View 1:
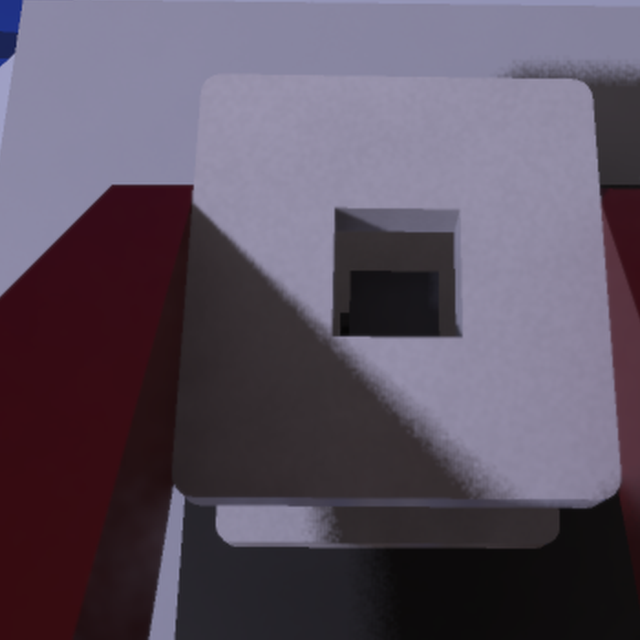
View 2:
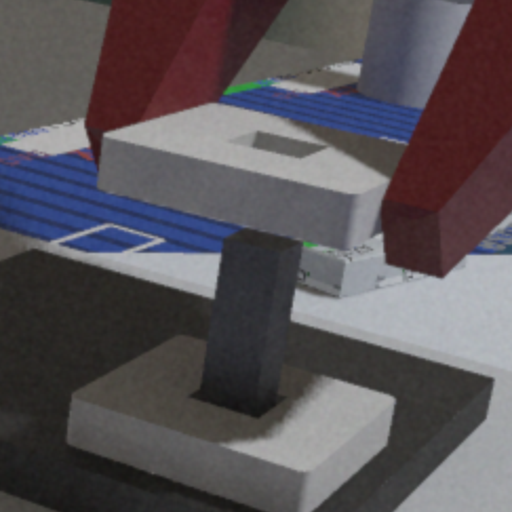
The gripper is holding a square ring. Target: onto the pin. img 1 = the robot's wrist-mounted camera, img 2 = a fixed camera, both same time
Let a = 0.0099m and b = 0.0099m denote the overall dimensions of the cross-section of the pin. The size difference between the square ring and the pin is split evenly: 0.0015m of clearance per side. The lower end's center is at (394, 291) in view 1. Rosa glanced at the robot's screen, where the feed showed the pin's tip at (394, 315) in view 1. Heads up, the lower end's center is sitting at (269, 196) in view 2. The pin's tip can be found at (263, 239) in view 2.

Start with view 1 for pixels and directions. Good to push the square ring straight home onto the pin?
Yes. It's lined up and straight, so slide it straight on.
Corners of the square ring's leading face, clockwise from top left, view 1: (209, 102), (579, 107), (607, 508), (179, 505)
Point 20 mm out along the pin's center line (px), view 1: (399, 269)
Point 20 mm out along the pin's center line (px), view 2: (283, 117)
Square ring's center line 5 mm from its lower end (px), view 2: (274, 165)
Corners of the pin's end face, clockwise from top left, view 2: (223, 237), (248, 226), (303, 240), (280, 252)
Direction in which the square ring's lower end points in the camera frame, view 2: [-0.11, 0.94, 0.33]
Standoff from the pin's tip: 7.4 mm
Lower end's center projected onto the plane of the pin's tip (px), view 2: (262, 240)
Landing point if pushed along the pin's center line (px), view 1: (392, 307)
